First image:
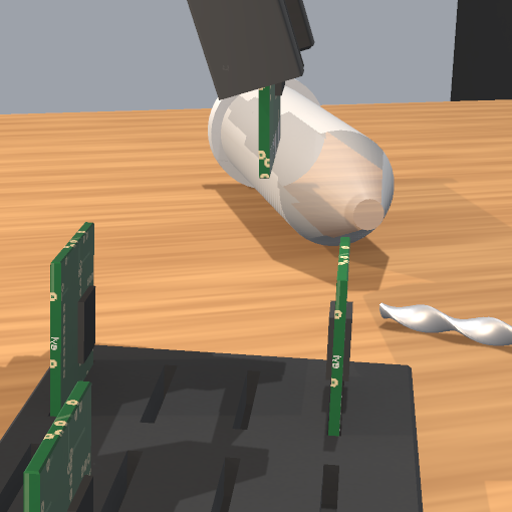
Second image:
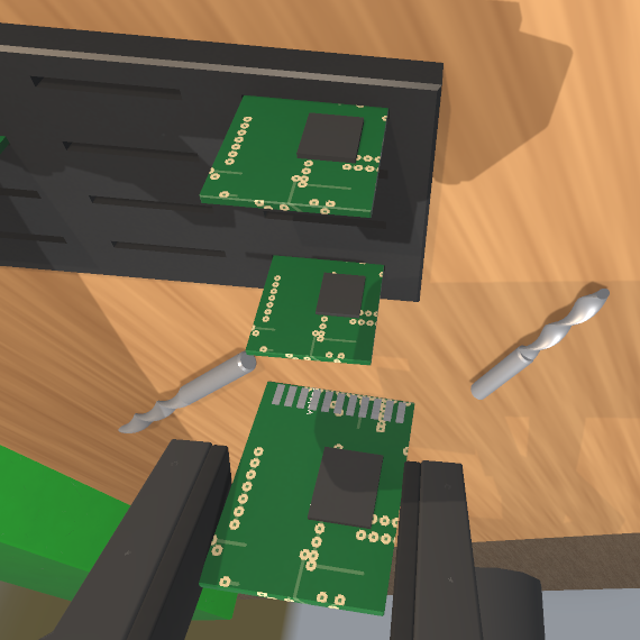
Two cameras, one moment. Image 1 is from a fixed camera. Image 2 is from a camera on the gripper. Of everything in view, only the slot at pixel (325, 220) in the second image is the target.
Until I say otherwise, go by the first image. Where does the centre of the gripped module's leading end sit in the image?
[270, 157]
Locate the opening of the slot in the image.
[247, 398]
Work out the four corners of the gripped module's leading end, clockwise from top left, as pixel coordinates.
[271, 138], [280, 138], [269, 179], [258, 179]
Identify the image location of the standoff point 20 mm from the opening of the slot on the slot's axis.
[251, 276]
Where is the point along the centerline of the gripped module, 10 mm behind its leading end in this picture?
[270, 95]
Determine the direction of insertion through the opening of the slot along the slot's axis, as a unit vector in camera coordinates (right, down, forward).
[-0.04, 0.97, 0.25]
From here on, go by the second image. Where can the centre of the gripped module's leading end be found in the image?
[341, 393]
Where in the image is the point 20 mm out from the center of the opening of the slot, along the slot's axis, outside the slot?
[306, 299]
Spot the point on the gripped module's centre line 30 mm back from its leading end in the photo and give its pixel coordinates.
[290, 600]
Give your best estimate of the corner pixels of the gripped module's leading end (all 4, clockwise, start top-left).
[267, 380], [415, 401], [414, 406], [269, 385]
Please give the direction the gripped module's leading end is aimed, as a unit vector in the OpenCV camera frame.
[0.12, -0.70, 0.70]
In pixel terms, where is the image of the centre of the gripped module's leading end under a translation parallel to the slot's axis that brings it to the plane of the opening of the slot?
[368, 228]
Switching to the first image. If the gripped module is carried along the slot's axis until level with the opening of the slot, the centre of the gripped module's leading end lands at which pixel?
[261, 379]
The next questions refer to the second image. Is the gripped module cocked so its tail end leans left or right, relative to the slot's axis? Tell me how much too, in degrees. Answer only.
Left, 4.1°
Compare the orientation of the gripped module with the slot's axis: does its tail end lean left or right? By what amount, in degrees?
Left, 4.1°
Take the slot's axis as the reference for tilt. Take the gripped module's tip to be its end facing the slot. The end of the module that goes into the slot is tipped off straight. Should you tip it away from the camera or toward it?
toward
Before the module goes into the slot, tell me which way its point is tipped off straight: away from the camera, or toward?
Away
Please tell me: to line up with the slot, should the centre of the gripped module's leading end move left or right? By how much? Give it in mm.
Left, 9.0 mm
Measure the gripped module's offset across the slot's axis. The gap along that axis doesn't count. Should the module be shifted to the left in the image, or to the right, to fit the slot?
It should be shifted to the left.
